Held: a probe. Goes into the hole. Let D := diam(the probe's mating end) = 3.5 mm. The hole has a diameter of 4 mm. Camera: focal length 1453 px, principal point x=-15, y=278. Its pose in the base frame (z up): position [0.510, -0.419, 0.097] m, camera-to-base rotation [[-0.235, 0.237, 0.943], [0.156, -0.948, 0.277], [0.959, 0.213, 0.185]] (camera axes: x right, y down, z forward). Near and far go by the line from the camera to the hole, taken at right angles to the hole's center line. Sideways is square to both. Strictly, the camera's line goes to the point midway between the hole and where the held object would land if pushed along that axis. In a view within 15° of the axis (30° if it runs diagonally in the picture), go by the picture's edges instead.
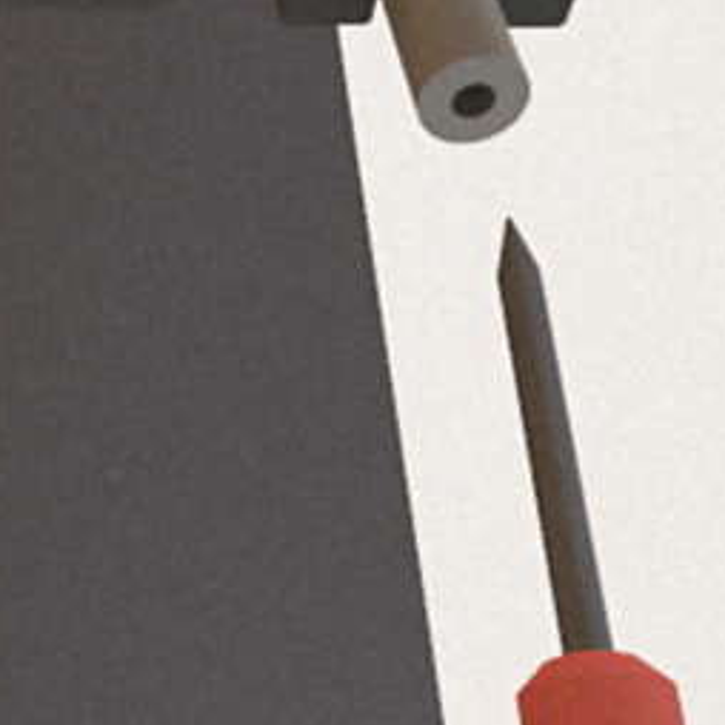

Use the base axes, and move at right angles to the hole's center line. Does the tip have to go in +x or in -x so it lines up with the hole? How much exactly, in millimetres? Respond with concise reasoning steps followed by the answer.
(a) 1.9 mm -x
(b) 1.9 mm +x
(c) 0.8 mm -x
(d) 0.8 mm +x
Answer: Move right ≈ 0.6 mm, along [-0.60, 0.35, 0.72]
Move away from the camera ≈ 1.9 mm, along [0.63, -0.35, 0.69]
x: 0.6 × -0.6 + 1.9 × 0.63 = 0.8 mm
=> d
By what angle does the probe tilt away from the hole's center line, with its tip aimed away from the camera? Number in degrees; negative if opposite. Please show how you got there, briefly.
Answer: If it were straight, the probe would be seen about 46° from end-on
It's seen about 60° from end-on
Its rear end leans 60 - 46 = 14° away from the camera, so its tip points toward the camera
=> -14
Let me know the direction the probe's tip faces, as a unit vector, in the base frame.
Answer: [0.25, 0.97, -0.08]
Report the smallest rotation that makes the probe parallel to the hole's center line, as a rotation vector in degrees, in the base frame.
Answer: [3, -2, -15]
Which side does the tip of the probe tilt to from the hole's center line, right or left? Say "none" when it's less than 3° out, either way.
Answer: right
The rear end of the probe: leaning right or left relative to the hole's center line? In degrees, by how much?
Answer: left, 8°
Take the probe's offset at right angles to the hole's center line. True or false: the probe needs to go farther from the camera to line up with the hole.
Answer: True
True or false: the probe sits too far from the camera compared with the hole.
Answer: False
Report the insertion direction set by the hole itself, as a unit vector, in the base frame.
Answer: [0.50, 0.87, -0.01]
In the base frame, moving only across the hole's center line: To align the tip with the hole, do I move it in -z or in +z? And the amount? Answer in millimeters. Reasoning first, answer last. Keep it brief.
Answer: Move right ≈ 0.6 mm, along [-0.60, 0.35, 0.72]
Move away from the camera ≈ 1.9 mm, along [0.63, -0.35, 0.69]
z: 0.6 × 0.72 + 1.9 × 0.69 = 1.7 mm
=> +z, 1.7 mm
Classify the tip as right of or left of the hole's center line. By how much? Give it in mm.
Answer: left, 0.6 mm
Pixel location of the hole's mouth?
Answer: x=473, y=101
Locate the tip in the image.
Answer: x=508, y=218
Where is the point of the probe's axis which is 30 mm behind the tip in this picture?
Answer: x=574, y=576
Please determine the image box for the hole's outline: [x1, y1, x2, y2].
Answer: [450, 83, 496, 118]
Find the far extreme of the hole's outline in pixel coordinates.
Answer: x=479, y=116
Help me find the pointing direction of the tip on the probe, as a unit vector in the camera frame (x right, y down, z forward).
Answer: [0.02, -0.87, 0.49]
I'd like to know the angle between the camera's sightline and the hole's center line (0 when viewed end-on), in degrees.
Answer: 41°
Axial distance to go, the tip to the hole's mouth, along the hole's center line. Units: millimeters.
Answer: 17.2 mm
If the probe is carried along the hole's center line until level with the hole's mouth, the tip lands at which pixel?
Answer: x=461, y=88
